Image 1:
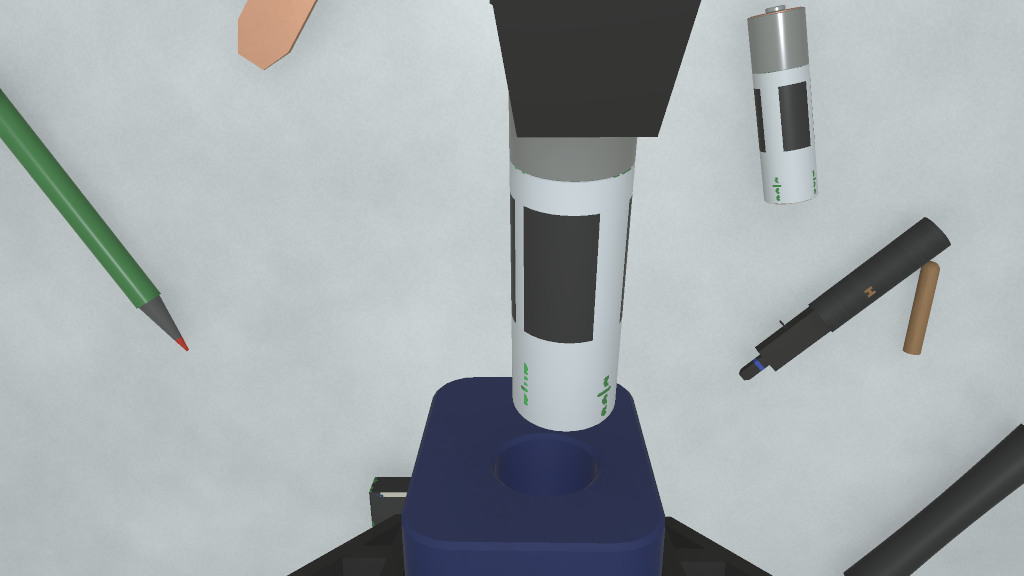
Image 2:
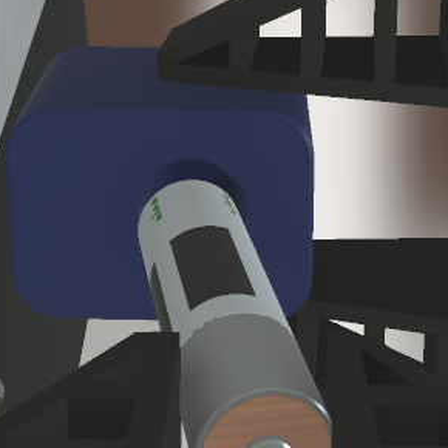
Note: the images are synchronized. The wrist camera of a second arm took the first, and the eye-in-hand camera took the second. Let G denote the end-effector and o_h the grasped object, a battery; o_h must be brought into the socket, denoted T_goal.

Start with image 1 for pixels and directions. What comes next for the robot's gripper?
Tilt the battery's rear end 12 degrees further from the camera, pivoting on its tip. Move the battery 2.4 mm to the left. Then push it straight in.
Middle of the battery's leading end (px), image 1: (563, 398)
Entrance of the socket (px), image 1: (545, 462)
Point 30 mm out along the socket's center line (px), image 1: (547, 265)
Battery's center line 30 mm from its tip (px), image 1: (570, 202)
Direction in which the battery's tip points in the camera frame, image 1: [0.01, 0.85, 0.53]
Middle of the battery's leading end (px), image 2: (188, 226)
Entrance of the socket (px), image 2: (191, 208)
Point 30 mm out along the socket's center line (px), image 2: (178, 315)
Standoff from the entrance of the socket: 10.6 mm
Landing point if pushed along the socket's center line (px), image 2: (192, 193)
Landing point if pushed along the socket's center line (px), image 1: (562, 462)
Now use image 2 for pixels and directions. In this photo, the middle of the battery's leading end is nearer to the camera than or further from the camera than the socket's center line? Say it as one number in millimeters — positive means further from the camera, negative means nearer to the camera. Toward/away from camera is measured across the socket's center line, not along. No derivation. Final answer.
-2.4
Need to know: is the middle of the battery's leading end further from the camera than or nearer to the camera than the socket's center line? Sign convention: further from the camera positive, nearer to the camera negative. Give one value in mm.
-2.4
